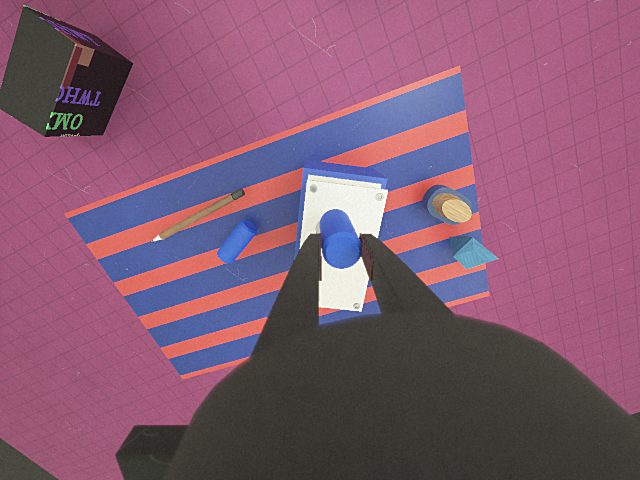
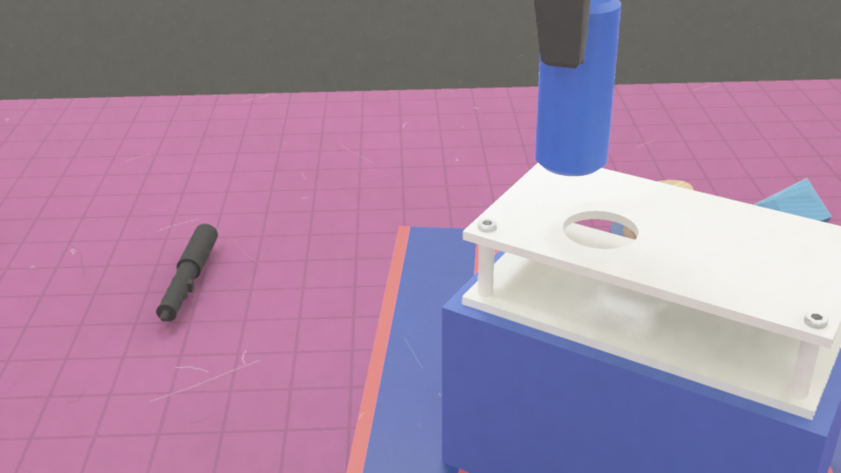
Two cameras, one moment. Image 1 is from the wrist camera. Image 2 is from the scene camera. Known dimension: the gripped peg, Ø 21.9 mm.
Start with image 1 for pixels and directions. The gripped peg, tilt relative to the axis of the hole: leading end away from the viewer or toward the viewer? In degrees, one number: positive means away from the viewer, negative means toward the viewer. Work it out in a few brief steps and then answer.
Leading end at (334, 223)
50 mm back along its center line: (342, 250)
If it were straight, that would be at (339, 252)
The difference has a component of 0.8 px toward the viewer
At about 1.68 px/mm, that's 0.8 / 1.68 = 0.5 mm
Its tail end leans asin(0.5 / 50) = 1° that way, so its leading end points away from the viewer
Final answer: 1

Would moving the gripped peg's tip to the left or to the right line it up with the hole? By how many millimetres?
left, 4.1 mm

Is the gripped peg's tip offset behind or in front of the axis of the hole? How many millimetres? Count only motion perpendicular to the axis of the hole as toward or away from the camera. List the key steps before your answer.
Image 1: leading end at (334, 223), hole at (330, 229)
Image 2: leading end at (570, 163), hole at (600, 229)
Let g be the gap along the axis, d the offset away from image 1's camera, and s the offset to the right in image 1
s ≈ 4.1 mm
In image 1 it looks -4.1 mm out along the axis: 0.34 g + 0.94 d - 0.03 s = -4.1
In image 2 it looks 19.1 mm out along the axis: 0.86 g - 0.04 d + 0.5 s = 19.1
Solving: g = 19.3 mm, d = -11.2 mm
Final answer: in front, 11.2 mm

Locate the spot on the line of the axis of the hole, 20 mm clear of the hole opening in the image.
(331, 238)

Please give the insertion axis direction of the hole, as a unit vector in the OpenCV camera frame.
[0.00, -0.38, 0.93]

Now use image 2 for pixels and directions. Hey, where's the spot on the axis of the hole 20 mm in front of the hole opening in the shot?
(605, 171)

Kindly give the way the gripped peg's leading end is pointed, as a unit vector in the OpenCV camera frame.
[0.01, 0.87, 0.49]

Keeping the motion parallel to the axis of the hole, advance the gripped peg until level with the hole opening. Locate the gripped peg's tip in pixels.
(566, 218)

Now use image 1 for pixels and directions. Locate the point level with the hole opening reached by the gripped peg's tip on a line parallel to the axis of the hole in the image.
(333, 215)
